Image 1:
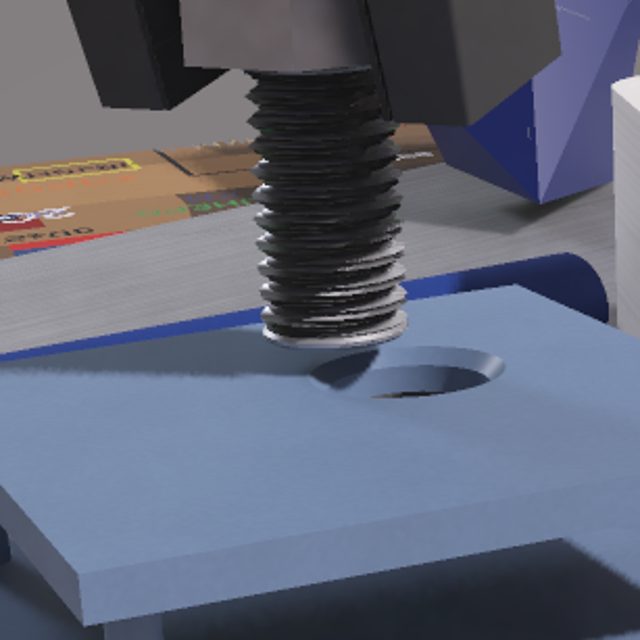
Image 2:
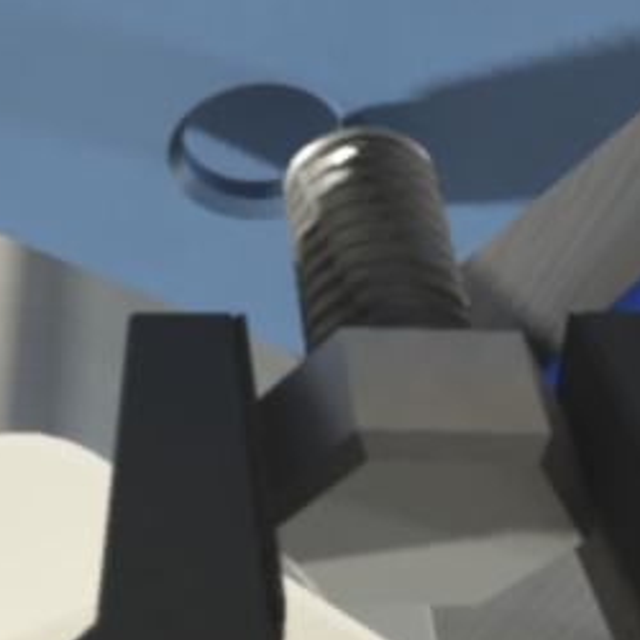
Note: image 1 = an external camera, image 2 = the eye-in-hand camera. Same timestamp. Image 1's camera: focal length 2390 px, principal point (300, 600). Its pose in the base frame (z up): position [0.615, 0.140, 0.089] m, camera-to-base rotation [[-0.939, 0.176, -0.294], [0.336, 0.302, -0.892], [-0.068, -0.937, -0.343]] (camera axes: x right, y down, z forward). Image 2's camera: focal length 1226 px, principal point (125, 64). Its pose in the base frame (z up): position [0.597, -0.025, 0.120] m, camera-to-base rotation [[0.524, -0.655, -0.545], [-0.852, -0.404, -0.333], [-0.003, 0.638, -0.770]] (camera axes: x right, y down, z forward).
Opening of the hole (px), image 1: (407, 371)
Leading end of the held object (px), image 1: (335, 334)
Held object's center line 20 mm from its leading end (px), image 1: (324, 145)
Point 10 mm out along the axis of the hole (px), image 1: (402, 276)
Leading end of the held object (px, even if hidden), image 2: (357, 177)
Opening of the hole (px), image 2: (263, 154)
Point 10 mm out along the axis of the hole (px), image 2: (272, 223)
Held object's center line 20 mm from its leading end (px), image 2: (387, 331)
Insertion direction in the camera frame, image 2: [0.00, -0.64, 0.77]
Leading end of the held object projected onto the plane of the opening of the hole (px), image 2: (353, 158)
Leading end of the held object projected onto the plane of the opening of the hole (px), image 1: (337, 360)

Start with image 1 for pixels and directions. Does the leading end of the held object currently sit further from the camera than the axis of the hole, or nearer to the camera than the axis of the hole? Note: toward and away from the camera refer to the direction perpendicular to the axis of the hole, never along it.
Further

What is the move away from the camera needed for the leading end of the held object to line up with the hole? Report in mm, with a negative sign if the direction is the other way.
-6.3

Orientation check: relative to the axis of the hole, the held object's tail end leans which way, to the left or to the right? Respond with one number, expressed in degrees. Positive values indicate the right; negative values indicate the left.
0.5

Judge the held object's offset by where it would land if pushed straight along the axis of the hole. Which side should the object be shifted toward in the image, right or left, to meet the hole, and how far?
Right, 7.3 mm

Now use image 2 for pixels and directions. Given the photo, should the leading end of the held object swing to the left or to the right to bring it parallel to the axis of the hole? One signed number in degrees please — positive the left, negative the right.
0.4
